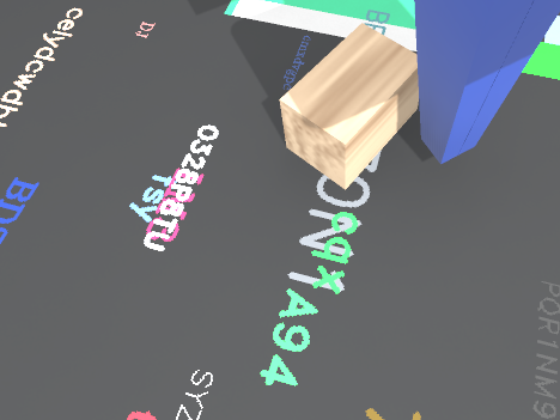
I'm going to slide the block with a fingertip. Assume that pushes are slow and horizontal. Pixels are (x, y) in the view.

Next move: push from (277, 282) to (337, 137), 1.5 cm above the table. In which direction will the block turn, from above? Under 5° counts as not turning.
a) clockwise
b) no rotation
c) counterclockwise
b
